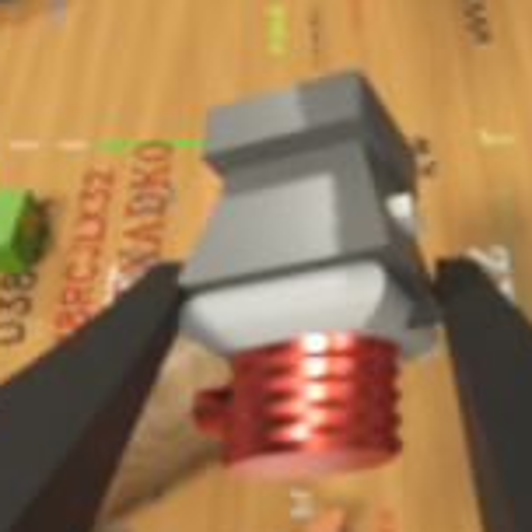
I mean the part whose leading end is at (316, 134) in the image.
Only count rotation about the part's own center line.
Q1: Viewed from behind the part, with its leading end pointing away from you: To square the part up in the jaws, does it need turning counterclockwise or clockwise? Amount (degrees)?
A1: clockwise, 22°

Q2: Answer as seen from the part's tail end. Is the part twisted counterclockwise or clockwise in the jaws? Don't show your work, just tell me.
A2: counterclockwise

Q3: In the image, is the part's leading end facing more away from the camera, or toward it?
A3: away
